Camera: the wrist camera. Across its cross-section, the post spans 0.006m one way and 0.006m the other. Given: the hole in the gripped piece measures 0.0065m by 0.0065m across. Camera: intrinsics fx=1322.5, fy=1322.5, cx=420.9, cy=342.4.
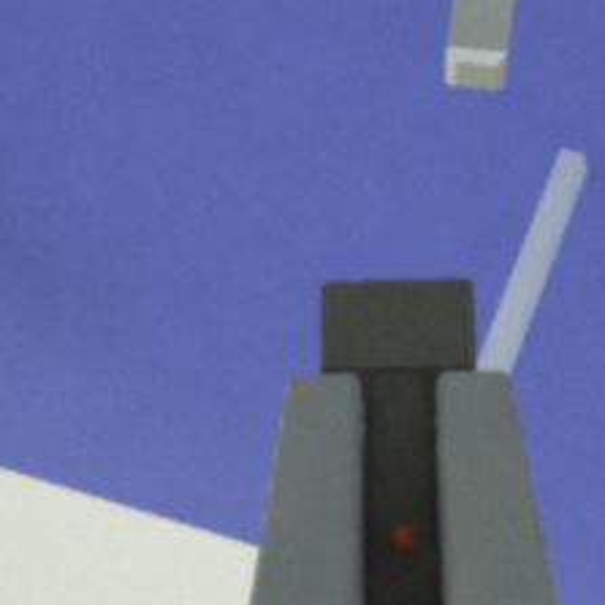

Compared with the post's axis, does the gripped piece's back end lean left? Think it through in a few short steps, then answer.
Leading end at [397, 310]
20 mm back along its center line: [401, 522]
If it were straight, that would be at [367, 520]
The difference has a component of 33.7 px right
At about 11.68 px/mm, that's 33.7 / 11.68 = 2.9 mm
Its back end leans asin(2.9 / 20) = 8° that way, so its leading end points left
Final answer: no
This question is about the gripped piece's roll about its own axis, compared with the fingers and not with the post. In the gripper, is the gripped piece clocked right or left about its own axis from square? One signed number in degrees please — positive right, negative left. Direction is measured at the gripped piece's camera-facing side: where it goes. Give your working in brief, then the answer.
Across its leading end, its midline runs from [324, 312] to [470, 309]
Square in the fingers, that would run from [324, 312] to [470, 309]
So it's rolled about 0°
Final answer: 0
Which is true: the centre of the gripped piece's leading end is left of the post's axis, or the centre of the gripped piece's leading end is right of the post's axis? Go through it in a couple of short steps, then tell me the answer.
Leading end at [397, 310], post at [475, 75]
Gap along the axis ≈ 27.5 mm
Pushed straight on, it lands at [431, 64]
Its miss has a component of 44.2 px left
Scale that way ≈ 9.95 px/mm
Offset = 44.2 / 9.95 = 4.4 mm
Final answer: left
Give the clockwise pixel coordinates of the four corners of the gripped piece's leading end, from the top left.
[319, 279], [473, 276], [467, 339], [328, 342]
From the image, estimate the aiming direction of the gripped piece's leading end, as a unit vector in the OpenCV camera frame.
[-0.03, -0.91, 0.40]
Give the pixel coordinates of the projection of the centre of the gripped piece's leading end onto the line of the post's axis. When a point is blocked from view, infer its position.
[444, 321]
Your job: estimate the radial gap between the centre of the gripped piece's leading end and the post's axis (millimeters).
4.5
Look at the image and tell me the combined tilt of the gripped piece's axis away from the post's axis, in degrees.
8
